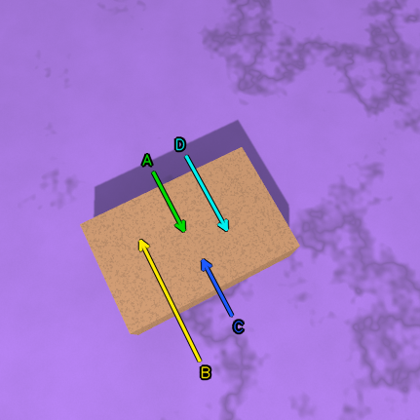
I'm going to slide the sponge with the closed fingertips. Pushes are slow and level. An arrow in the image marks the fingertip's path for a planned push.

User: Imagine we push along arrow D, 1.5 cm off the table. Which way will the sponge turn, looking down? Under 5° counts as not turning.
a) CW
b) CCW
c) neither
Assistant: a
